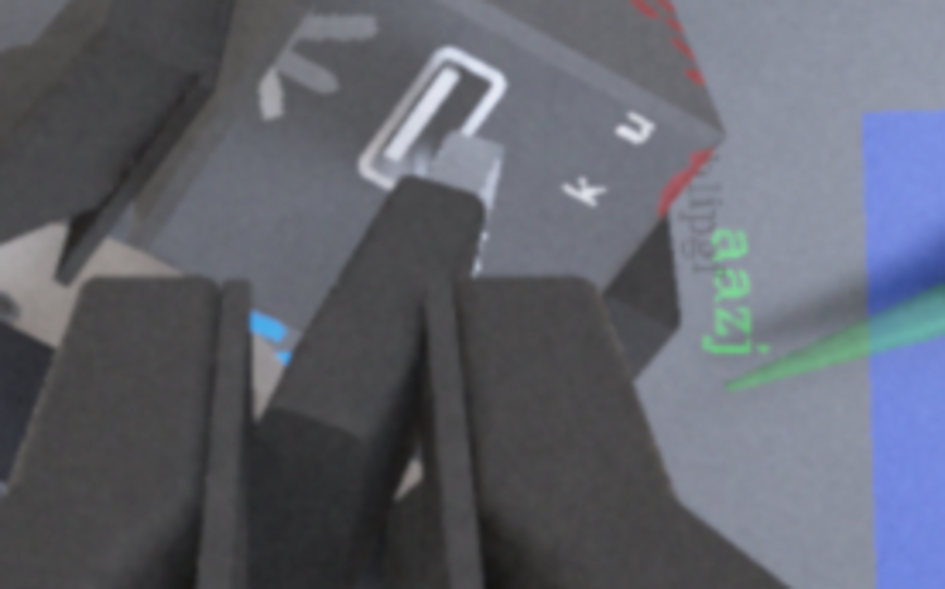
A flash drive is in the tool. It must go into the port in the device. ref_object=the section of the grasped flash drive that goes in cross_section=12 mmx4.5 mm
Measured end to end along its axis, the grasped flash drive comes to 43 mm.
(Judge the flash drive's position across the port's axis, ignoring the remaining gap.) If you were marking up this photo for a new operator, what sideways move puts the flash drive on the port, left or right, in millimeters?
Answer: Left, 1.8 mm

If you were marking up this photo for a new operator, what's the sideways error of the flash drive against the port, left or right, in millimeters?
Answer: Right, 1.8 mm

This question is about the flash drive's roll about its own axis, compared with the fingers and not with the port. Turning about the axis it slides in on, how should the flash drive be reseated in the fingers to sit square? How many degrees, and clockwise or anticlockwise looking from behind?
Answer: 10 degrees anticlockwise

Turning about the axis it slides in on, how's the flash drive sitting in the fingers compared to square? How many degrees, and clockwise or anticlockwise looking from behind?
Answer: 10 degrees clockwise

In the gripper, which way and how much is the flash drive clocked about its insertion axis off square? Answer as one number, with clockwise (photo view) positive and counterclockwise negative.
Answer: 10°

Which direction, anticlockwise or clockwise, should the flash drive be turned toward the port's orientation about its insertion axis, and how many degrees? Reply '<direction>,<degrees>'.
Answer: clockwise,22

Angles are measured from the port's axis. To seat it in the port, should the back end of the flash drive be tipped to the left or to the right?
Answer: right

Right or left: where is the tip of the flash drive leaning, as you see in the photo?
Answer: right

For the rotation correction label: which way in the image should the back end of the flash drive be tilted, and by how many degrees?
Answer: Right, 17°

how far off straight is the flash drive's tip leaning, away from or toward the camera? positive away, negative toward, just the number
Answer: +9°

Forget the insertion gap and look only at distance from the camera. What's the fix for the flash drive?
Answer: Move it toward the camera.

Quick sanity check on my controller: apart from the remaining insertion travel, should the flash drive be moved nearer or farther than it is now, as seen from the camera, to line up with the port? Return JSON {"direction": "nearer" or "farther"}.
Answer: {"direction": "nearer"}

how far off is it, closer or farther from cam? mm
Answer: farther, 3.1 mm
